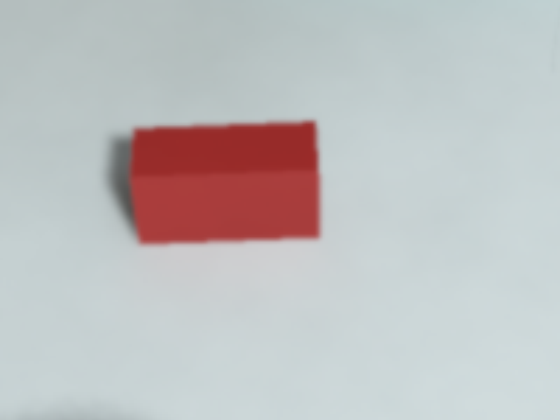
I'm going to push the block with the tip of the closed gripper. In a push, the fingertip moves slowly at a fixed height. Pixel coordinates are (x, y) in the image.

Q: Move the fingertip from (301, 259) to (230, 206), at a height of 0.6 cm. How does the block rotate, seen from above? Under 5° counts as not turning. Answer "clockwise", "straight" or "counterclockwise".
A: counterclockwise
